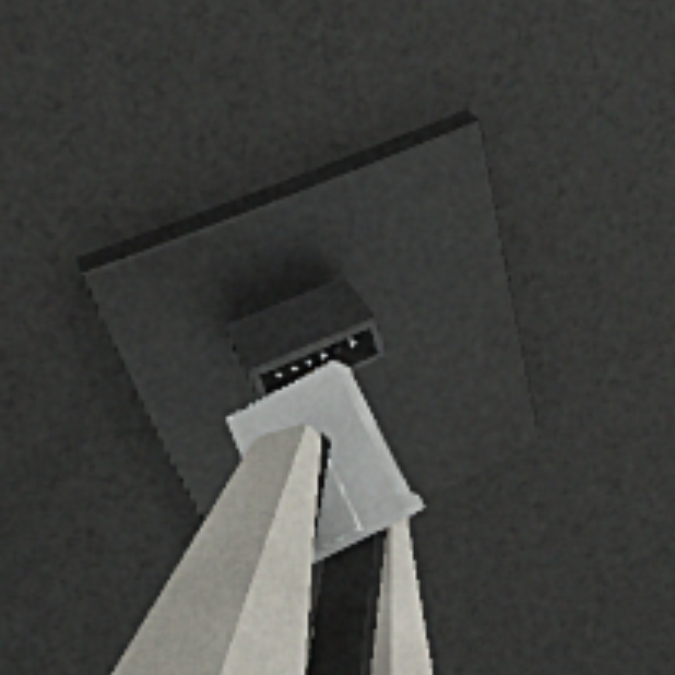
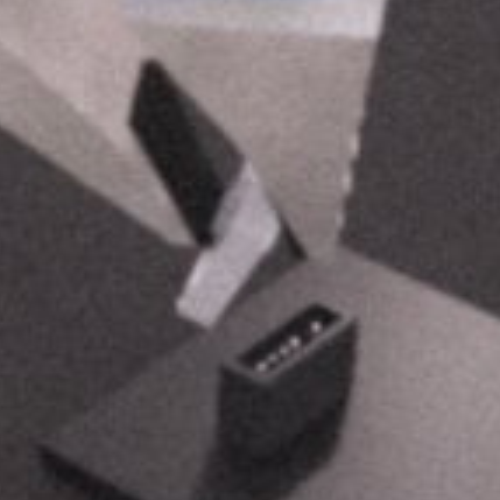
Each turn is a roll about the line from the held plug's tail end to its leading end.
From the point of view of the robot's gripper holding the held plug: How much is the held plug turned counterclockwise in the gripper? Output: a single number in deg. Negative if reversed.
-3.2
